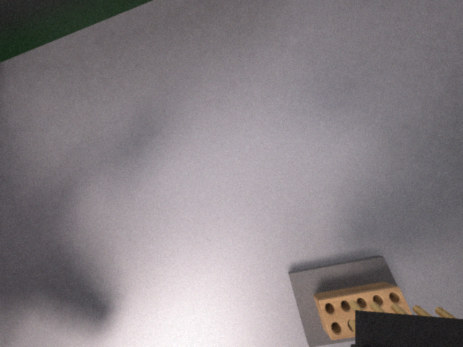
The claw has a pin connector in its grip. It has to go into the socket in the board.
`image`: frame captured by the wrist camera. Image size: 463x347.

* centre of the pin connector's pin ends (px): (395, 317)
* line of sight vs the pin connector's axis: 48°
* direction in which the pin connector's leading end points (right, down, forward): [0.11, 0.00, 0.99]
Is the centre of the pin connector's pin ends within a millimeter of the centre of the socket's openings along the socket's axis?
no
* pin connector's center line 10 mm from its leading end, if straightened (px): (416, 329)
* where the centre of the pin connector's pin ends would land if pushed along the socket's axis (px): (368, 301)
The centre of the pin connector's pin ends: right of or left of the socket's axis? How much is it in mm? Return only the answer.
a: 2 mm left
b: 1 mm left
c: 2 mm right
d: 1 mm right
c
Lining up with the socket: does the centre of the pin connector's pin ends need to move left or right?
left
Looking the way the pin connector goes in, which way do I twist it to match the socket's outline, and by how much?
Counterclockwise, 13°
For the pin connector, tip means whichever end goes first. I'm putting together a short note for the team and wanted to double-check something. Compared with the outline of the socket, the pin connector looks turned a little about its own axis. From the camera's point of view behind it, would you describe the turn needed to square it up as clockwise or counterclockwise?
Counterclockwise
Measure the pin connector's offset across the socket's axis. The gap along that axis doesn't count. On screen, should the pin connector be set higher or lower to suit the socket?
lower
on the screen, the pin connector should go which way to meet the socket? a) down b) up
a
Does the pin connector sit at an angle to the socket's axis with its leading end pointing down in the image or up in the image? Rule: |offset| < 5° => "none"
up
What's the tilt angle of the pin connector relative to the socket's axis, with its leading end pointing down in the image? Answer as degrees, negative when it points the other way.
-21
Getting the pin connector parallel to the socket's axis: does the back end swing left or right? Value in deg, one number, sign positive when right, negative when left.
-2
